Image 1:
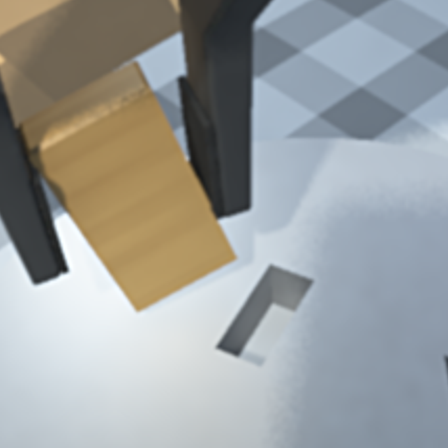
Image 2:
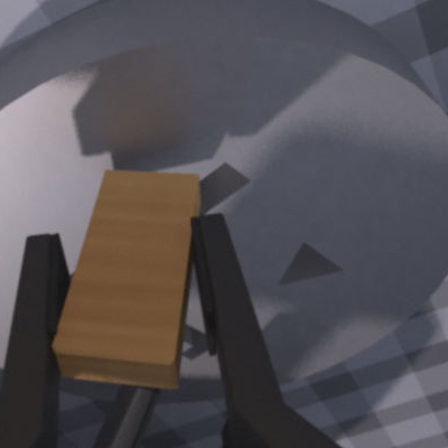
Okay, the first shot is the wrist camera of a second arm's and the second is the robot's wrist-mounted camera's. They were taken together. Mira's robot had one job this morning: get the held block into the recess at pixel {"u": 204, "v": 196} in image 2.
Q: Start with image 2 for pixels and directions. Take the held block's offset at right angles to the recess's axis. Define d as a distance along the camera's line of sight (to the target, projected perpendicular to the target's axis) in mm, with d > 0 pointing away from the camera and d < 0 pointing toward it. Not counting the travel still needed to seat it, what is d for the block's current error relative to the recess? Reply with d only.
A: -9
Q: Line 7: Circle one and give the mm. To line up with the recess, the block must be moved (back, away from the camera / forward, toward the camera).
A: Back, away from the camera, 9 mm
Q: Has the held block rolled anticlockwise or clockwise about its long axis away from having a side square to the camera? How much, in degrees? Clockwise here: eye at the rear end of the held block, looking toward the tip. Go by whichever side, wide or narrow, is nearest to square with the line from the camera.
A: Anticlockwise, 13°
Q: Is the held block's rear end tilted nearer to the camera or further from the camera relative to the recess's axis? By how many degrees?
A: Nearer, 3°
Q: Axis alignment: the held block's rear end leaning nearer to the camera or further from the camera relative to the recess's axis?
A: Nearer
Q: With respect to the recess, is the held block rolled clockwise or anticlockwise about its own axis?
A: Clockwise
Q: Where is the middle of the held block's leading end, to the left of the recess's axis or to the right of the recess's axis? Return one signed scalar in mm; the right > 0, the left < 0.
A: -8
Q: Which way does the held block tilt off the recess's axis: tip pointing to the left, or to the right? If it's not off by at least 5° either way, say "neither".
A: Right
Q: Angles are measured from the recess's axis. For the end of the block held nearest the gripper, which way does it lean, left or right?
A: left
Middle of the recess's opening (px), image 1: [265, 313]
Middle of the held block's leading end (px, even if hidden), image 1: [181, 272]
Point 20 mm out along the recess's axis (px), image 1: [258, 214]
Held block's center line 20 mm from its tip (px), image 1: [125, 179]
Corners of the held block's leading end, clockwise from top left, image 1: [129, 283], [220, 234], [234, 260], [140, 311]
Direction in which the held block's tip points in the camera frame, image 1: [0.15, 0.52, 0.84]
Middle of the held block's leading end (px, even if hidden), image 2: [153, 183]
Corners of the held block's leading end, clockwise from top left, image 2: [109, 170], [196, 174], [197, 197], [113, 193]
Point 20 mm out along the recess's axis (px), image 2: [224, 291]
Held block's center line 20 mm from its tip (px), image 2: [132, 283]
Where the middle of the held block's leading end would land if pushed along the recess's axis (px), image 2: [151, 167]
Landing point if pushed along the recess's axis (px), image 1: [184, 289]
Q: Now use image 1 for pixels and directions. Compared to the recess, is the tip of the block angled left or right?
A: Right.
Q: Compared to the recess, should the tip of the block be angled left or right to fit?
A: Left.
